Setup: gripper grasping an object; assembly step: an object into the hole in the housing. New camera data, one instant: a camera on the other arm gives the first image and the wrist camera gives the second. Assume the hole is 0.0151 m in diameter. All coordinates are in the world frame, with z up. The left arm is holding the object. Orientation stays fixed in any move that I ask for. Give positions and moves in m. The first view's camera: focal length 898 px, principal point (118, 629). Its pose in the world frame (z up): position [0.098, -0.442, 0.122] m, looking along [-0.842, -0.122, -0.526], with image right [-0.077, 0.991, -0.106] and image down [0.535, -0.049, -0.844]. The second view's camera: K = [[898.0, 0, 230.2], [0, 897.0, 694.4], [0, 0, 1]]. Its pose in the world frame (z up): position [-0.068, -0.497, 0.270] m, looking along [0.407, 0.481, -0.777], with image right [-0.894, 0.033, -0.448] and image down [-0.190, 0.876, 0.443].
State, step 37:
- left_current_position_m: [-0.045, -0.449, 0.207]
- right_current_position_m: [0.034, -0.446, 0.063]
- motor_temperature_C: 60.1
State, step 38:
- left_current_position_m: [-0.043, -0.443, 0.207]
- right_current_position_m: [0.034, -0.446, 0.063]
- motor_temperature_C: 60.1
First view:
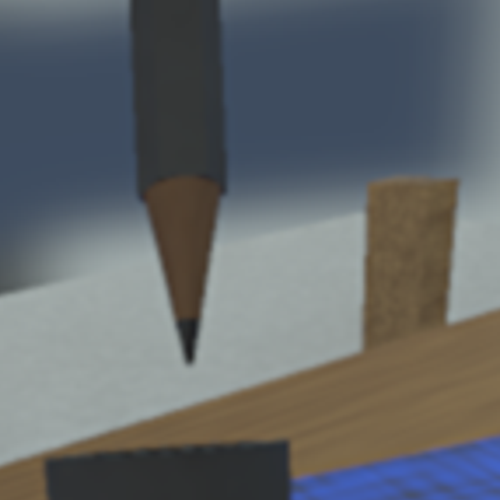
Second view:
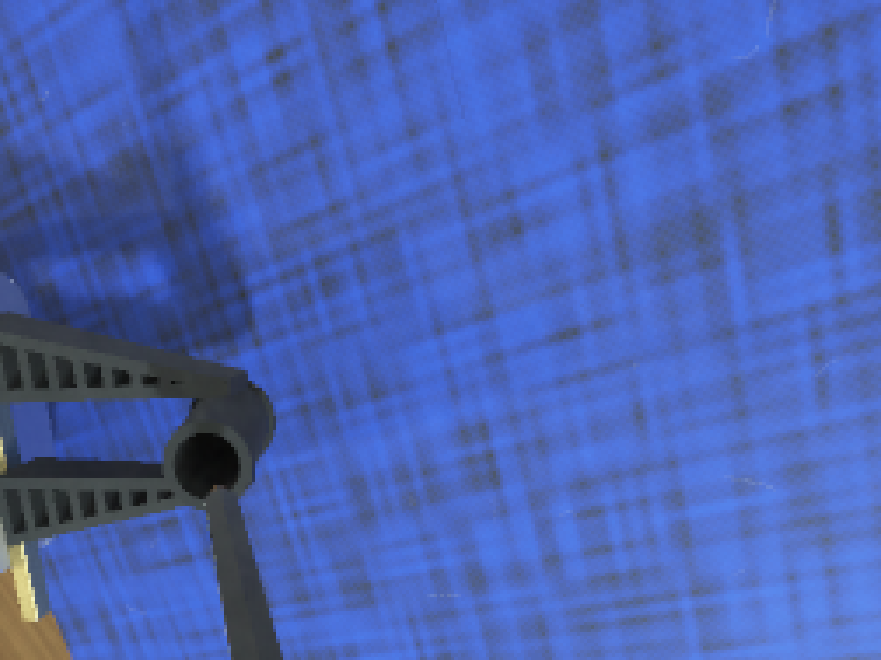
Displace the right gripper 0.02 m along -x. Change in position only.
[-0.020, 0.000, 0.000]
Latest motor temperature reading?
60.1 C
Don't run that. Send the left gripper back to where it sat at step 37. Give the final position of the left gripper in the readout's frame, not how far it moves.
[-0.045, -0.449, 0.207]
